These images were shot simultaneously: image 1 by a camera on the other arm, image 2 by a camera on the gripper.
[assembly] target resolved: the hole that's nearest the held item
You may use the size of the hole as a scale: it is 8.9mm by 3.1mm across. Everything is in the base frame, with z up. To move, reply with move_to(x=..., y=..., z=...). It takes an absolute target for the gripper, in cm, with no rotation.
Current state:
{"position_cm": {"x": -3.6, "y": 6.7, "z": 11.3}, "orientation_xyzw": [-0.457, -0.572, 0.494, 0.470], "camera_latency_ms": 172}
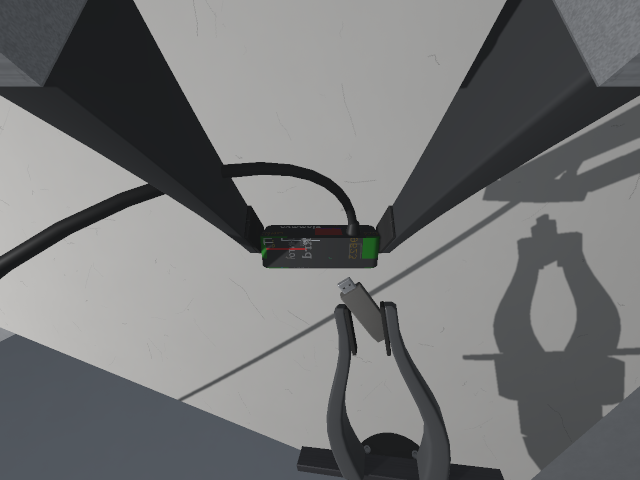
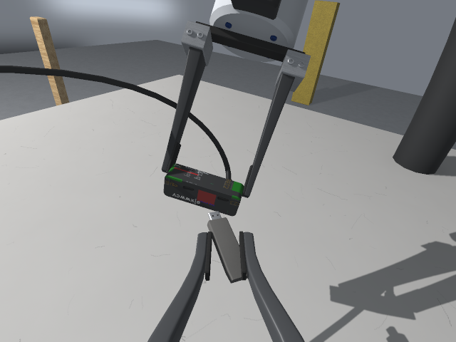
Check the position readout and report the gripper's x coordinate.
-3.6
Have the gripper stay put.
move_to(x=-3.6, y=6.7, z=11.3)
